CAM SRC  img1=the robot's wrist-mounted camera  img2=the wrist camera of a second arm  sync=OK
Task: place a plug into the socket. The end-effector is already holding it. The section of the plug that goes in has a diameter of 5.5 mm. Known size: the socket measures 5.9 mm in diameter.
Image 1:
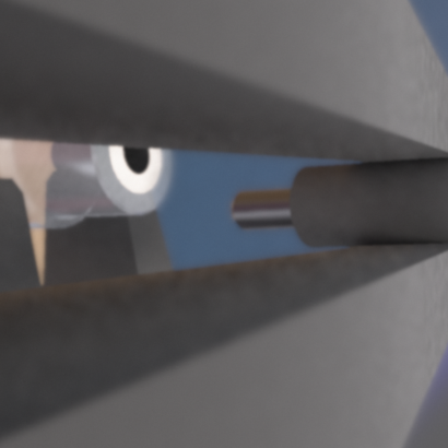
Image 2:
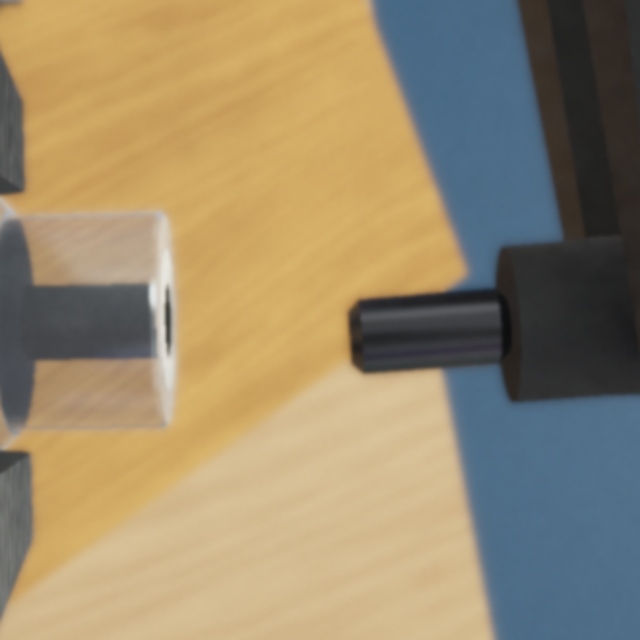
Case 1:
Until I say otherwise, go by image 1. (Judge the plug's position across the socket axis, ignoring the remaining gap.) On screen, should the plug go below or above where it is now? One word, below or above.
above
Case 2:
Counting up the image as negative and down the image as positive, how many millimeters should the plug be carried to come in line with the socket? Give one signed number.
-8.4 mm
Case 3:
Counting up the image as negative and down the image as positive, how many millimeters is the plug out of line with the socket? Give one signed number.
+8.4 mm
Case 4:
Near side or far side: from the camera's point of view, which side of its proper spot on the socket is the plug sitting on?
Far side
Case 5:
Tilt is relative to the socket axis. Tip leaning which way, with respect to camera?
Away from the camera.
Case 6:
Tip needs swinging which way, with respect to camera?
Toward the camera.
